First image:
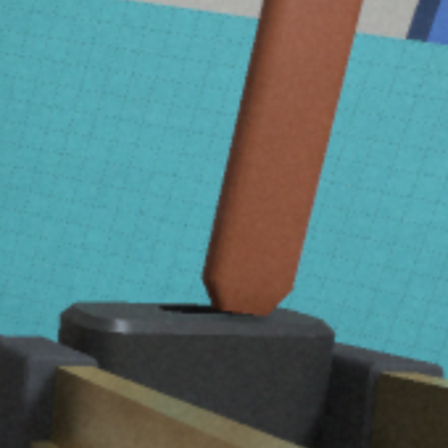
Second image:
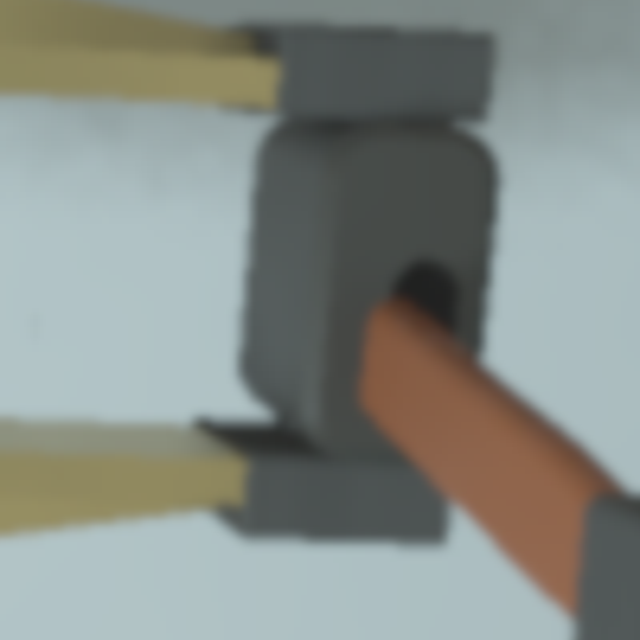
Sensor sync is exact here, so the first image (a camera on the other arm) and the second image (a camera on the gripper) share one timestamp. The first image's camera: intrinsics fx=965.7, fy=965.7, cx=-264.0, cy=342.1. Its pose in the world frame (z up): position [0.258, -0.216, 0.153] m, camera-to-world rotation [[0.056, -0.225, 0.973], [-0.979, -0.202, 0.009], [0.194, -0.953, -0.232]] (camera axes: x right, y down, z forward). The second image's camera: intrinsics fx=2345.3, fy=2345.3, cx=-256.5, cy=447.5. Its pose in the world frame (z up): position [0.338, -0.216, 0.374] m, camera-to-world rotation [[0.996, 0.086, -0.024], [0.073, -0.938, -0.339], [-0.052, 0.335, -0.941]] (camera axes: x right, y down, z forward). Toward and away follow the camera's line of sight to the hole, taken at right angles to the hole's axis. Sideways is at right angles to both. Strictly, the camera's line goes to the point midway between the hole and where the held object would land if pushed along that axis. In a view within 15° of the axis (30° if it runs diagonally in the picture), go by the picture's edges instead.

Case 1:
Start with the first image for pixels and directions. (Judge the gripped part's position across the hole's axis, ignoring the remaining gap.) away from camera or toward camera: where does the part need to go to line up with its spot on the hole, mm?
away from camera, 3.0 mm
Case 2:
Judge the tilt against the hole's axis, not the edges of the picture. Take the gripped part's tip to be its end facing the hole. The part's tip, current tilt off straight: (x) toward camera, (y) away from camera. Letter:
x
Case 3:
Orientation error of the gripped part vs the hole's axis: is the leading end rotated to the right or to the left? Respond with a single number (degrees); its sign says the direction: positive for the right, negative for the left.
-5
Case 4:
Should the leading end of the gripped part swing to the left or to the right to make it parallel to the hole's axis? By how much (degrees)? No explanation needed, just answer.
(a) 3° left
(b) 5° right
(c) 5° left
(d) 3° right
b
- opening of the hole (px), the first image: [210, 309]
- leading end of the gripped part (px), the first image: [239, 311]
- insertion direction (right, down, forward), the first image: [-0.02, 0.98, 0.20]
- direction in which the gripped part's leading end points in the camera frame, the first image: [-0.12, 0.97, 0.20]
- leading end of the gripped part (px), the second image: [379, 349]
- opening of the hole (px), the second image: [422, 331]
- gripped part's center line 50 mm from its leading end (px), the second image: [528, 487]
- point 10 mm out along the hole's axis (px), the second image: [449, 342]
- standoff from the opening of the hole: 0.6 mm
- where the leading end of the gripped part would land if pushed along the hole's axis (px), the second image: [378, 349]
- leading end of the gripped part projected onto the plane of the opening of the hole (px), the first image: [239, 315]
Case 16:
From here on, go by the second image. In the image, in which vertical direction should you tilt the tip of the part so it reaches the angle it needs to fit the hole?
Down
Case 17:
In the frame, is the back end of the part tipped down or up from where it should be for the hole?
down
